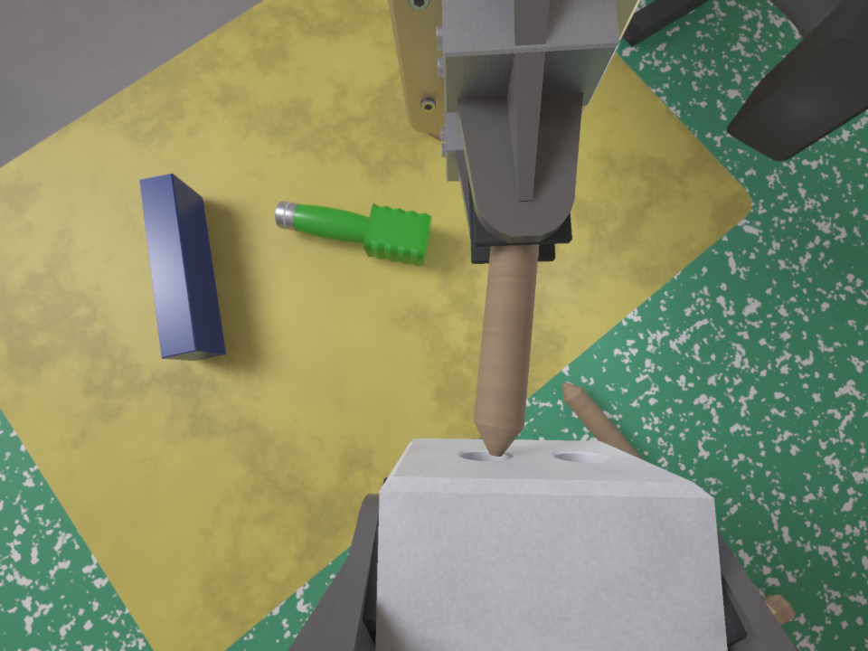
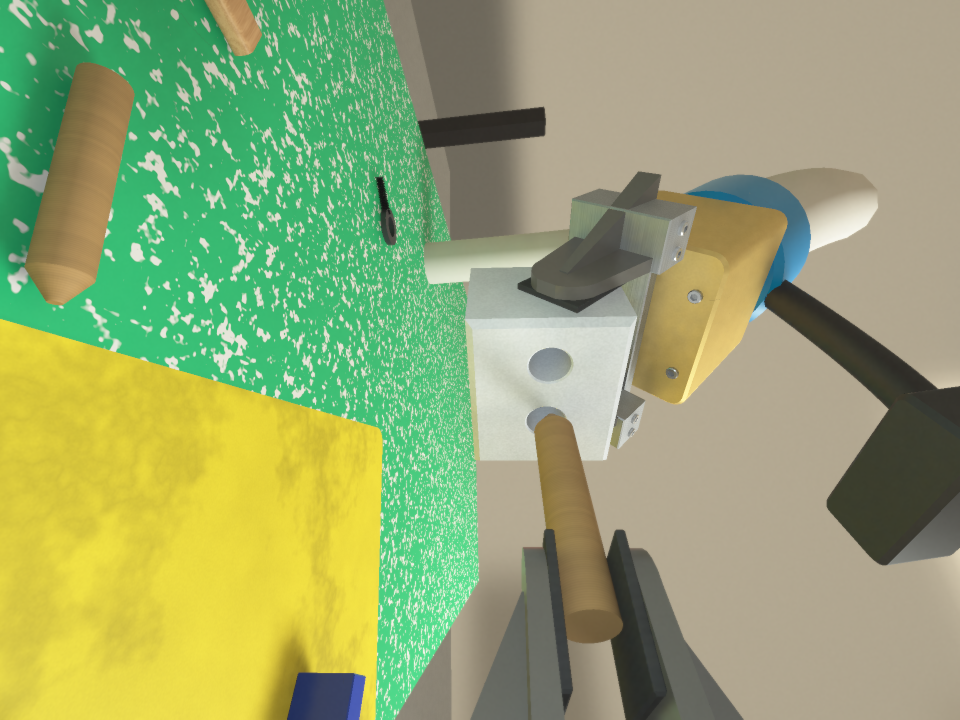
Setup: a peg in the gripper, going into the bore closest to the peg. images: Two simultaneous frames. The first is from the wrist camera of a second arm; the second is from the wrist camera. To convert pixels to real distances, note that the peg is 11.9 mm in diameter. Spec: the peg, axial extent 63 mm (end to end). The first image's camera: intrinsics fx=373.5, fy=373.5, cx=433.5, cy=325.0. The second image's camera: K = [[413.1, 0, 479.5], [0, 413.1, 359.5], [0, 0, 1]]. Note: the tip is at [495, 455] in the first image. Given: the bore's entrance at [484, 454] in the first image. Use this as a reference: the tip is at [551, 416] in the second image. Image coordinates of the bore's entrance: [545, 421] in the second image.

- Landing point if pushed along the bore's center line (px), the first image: [495, 456]
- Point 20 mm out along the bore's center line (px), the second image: [552, 471]
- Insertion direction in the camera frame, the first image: [-0.01, 0.99, -0.13]

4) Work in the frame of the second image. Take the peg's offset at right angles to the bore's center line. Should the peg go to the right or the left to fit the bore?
It should go to the left.
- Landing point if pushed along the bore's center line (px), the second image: [550, 416]
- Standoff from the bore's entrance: 0.3 mm

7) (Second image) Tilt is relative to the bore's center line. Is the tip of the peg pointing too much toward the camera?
No

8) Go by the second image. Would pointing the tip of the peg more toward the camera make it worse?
No
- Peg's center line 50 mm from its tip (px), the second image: [578, 561]
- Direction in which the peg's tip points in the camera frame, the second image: [0.03, -0.50, 0.86]

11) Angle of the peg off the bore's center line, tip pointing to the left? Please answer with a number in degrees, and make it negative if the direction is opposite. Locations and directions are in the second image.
1

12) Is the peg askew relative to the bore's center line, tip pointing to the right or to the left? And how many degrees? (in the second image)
Left, 1°
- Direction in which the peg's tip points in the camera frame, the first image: [-0.11, 0.99, -0.12]
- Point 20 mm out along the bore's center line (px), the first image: [483, 370]

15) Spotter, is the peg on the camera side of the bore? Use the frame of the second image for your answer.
Yes

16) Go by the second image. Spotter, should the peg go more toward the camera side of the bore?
No

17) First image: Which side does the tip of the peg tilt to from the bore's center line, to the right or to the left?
Left

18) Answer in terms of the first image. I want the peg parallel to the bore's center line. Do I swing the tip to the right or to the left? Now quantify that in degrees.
Right, 6°
